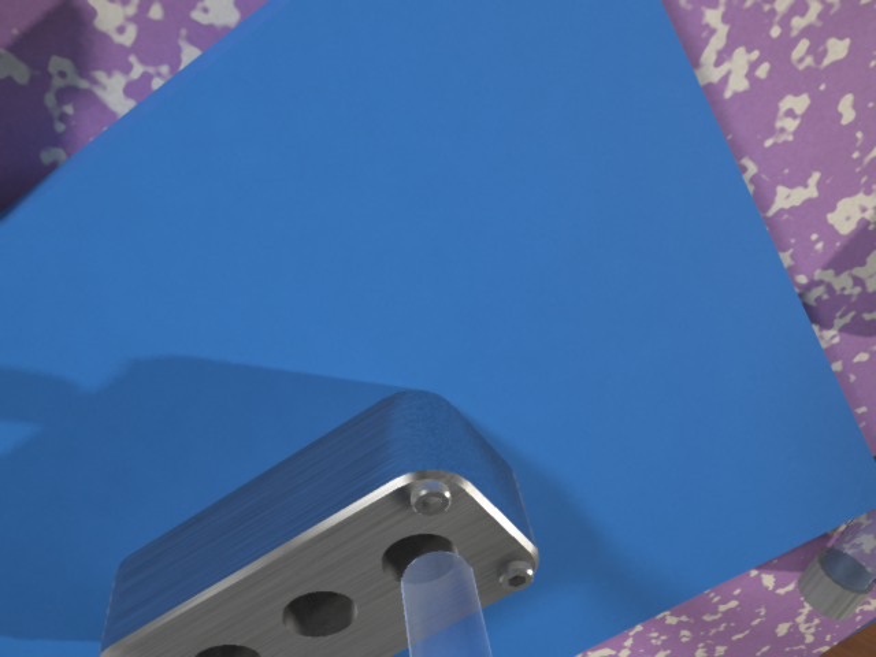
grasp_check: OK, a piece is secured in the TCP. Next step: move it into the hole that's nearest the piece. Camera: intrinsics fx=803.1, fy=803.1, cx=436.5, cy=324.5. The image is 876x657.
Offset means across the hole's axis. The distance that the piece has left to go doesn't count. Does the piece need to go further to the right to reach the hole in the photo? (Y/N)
N
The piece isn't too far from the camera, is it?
No, it isn't.
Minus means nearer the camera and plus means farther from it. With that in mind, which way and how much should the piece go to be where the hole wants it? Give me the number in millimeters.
+6 mm
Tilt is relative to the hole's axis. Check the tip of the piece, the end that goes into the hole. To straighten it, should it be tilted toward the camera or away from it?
Toward the camera
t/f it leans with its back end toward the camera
true
